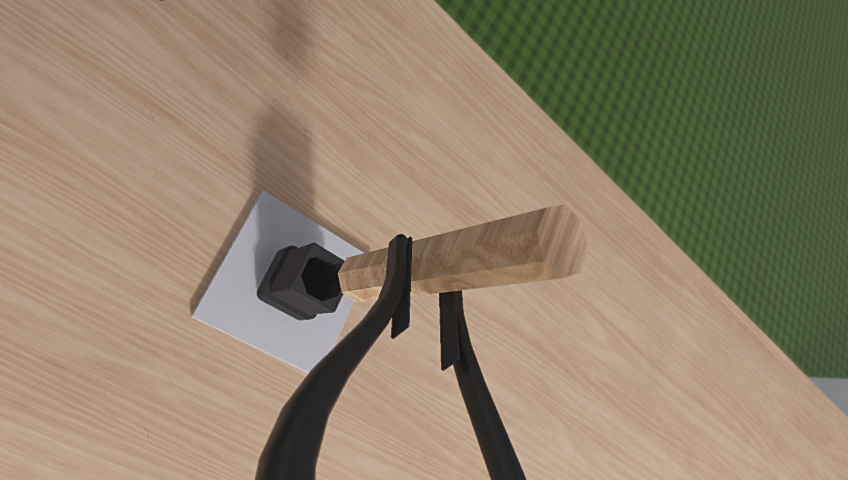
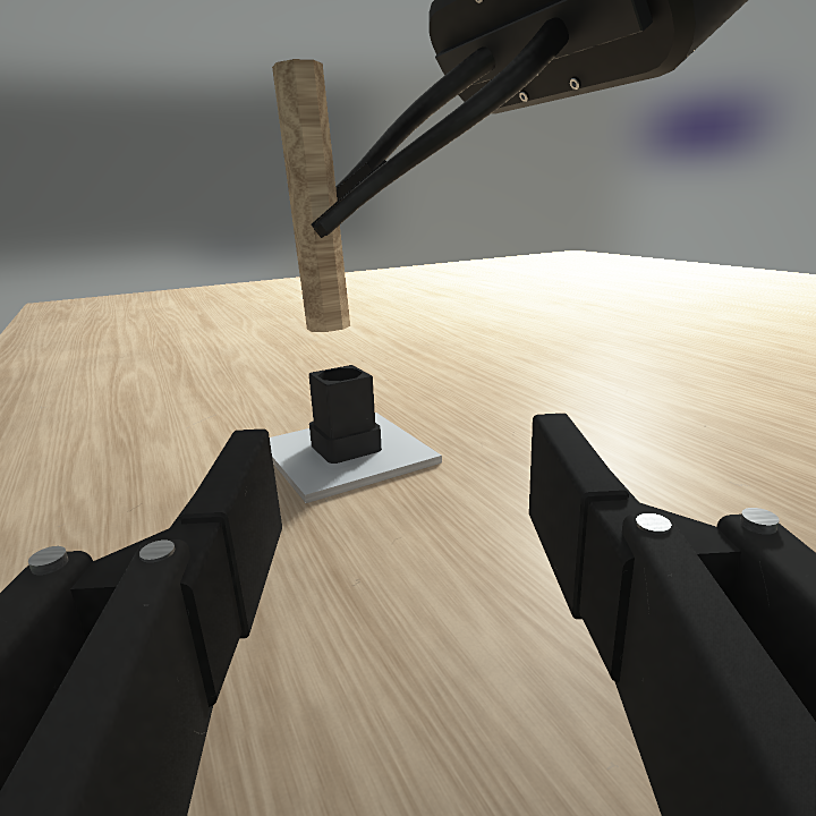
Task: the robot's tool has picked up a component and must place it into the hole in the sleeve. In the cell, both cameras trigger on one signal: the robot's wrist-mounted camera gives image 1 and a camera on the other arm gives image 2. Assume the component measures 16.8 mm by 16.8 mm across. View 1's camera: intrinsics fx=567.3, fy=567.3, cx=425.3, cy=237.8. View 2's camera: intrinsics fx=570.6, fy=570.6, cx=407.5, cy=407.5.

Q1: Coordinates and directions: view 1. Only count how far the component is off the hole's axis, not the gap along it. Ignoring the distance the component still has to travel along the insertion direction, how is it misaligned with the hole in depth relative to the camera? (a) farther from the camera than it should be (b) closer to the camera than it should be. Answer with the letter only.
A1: a
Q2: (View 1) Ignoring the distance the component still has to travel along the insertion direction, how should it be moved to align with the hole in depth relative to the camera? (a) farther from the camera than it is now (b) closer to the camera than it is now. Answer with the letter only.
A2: b
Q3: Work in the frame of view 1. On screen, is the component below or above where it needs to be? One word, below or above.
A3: below
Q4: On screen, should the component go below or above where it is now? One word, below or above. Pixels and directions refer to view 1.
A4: above
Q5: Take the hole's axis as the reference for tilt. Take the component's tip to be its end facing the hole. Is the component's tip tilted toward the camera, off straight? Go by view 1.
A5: Yes.
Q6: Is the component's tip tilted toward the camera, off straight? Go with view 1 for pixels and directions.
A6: Yes.
